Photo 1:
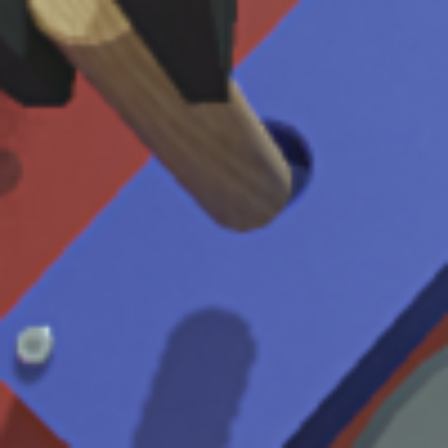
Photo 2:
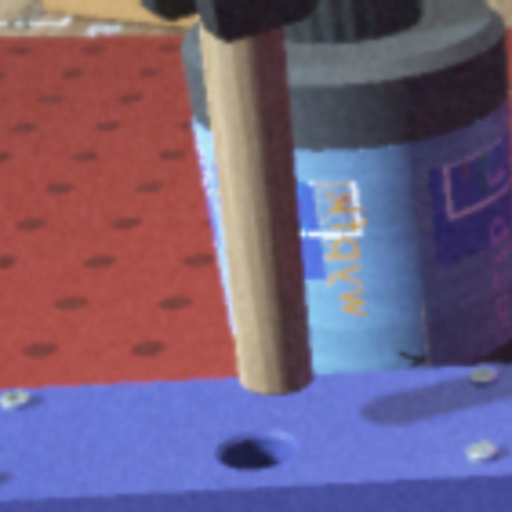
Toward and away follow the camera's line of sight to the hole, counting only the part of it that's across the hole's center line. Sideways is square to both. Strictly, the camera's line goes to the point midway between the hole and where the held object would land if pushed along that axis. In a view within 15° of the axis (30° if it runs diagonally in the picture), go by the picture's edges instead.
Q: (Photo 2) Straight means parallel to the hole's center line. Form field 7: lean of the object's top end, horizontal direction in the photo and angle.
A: Right, 3.9°

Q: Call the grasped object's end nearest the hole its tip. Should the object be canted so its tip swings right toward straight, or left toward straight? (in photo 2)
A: Right

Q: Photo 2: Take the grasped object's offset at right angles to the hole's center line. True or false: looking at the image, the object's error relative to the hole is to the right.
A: True

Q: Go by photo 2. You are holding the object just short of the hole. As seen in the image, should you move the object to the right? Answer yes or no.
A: No

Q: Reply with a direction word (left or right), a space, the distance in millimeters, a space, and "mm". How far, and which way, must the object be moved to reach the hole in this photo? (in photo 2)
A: left 4.5 mm

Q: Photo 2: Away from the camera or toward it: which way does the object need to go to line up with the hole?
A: toward

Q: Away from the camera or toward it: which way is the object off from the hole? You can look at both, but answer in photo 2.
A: away

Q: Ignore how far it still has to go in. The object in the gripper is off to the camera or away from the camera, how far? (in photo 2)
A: Away from the camera, 2.6 mm.

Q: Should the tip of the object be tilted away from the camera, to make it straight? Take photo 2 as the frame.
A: Yes

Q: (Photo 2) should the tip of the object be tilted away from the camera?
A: yes

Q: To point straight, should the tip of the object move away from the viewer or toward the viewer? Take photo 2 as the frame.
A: away
